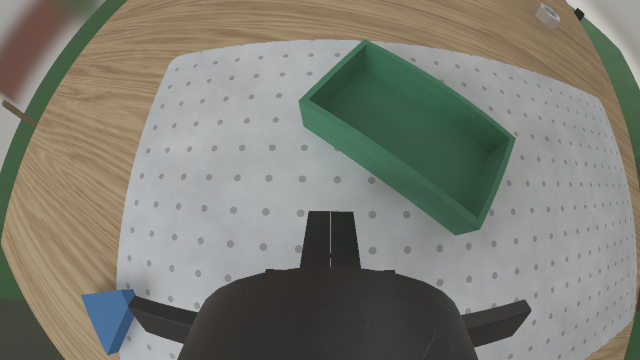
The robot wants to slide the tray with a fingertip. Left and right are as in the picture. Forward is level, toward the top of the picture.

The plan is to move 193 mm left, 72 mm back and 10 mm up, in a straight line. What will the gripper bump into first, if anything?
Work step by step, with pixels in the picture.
Path of the gripper's tip: (330, 221) to (63, 300)
Height above the table: 21 mm to 31 mm
Nothing is in the way.
Answer: Nothing
